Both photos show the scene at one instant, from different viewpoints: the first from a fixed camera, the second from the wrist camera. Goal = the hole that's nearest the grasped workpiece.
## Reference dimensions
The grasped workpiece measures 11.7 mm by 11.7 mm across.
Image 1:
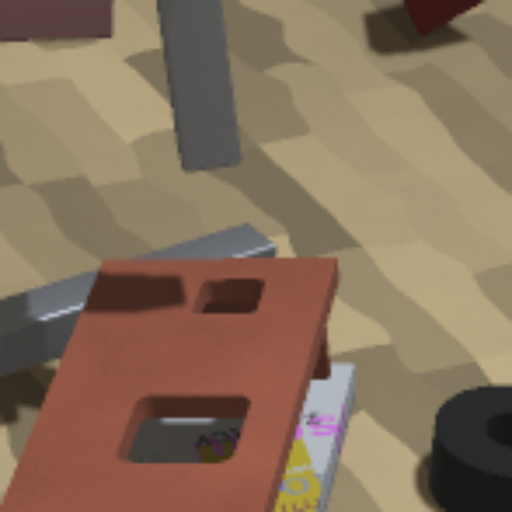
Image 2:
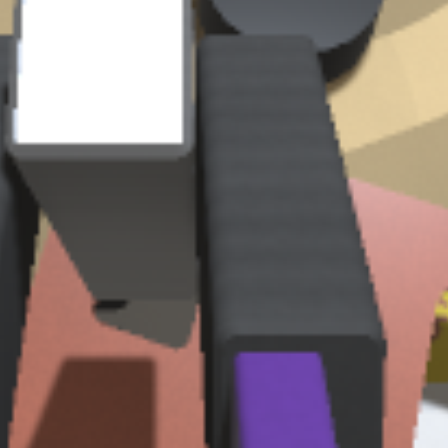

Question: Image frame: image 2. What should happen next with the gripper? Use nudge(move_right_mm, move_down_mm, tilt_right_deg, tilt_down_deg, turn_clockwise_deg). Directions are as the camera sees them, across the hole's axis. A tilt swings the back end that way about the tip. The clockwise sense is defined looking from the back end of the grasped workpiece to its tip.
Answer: nudge(-0.2, 0.0, 0, 0, 17)

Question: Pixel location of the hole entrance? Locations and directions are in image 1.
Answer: (228, 296)

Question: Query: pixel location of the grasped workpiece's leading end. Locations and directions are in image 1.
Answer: (209, 156)

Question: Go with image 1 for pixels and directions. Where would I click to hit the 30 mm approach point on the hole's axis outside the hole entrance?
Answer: (210, 165)

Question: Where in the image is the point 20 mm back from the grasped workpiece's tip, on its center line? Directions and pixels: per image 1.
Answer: (197, 64)

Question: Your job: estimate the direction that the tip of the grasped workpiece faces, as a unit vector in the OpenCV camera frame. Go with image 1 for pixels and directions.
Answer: [0.10, 0.82, 0.56]

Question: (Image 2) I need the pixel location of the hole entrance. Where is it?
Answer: (152, 280)

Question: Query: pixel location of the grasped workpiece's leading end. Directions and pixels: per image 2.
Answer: (144, 240)

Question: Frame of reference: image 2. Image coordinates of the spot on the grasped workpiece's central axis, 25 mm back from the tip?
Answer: (133, 197)

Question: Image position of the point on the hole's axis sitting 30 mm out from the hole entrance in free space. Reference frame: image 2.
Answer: (143, 244)

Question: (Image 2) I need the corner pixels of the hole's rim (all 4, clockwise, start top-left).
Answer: (120, 212), (214, 244), (186, 353), (87, 318)

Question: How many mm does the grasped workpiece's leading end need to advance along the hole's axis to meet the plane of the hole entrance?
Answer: 32.1 mm

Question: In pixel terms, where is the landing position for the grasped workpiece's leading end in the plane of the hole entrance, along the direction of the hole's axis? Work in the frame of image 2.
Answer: (153, 280)

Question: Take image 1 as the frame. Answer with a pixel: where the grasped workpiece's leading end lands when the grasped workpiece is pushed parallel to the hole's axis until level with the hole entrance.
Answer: (229, 296)

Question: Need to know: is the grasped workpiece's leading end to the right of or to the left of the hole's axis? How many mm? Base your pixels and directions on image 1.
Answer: 0.0 mm
